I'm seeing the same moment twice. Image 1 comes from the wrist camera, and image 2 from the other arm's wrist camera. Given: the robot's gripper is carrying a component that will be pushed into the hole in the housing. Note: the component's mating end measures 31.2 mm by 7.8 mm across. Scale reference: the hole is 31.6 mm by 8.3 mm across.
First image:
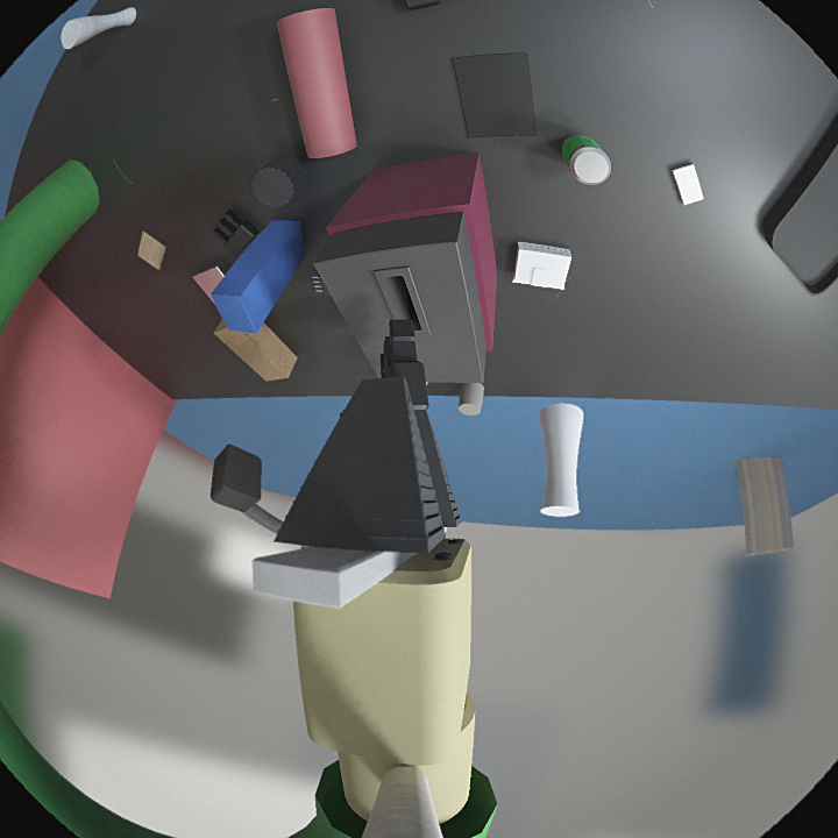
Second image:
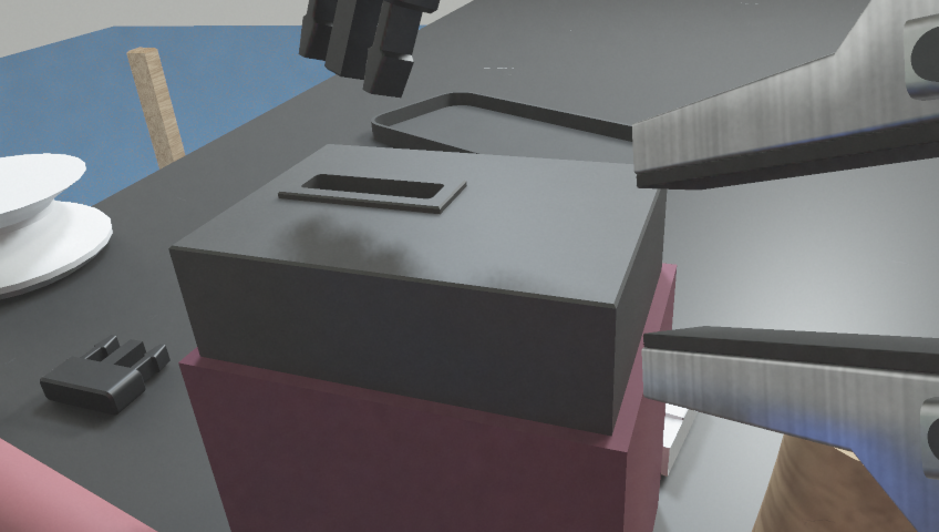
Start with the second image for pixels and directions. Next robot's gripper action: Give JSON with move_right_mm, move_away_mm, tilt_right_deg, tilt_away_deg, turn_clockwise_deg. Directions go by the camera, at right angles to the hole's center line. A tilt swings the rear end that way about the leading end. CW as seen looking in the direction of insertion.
{"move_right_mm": 1.6, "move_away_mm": -3.8, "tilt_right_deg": -21, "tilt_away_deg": -3, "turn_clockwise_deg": -28}
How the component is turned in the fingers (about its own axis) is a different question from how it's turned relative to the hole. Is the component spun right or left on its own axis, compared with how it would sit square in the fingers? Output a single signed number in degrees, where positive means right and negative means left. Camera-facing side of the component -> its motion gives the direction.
-24
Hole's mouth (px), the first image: [404, 305]
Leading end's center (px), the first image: [394, 339]
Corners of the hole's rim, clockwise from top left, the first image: [383, 277], [402, 275], [422, 330], [405, 331]
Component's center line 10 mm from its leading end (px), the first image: [396, 363]
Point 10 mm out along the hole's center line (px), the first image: [398, 321]
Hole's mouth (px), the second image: [371, 185]
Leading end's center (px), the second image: [347, 75]
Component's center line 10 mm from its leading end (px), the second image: [358, 25]
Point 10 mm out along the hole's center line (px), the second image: [365, 141]
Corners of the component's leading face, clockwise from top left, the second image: [297, 53], [328, 58], [402, 98], [370, 94]
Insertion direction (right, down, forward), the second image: [0.07, 0.88, 0.48]
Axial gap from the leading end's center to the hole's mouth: 23.2 mm
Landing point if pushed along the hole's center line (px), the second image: [363, 180]
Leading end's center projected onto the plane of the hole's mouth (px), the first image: [407, 299]
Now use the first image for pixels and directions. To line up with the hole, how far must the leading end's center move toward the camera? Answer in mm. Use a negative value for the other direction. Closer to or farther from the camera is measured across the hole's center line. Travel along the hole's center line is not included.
-4.1
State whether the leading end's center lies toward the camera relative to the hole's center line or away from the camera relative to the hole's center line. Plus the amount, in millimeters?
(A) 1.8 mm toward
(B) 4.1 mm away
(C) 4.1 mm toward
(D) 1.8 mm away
C
